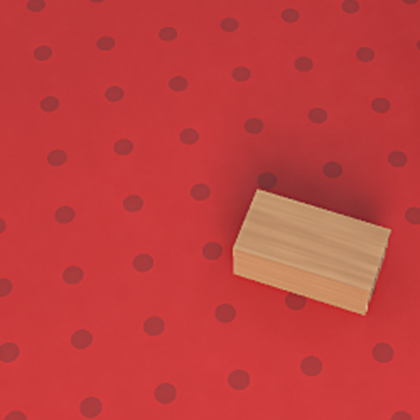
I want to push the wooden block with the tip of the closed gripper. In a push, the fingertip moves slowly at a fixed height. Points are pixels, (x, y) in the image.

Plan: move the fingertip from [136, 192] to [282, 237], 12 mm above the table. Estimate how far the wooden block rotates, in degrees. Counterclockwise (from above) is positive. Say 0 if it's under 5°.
0
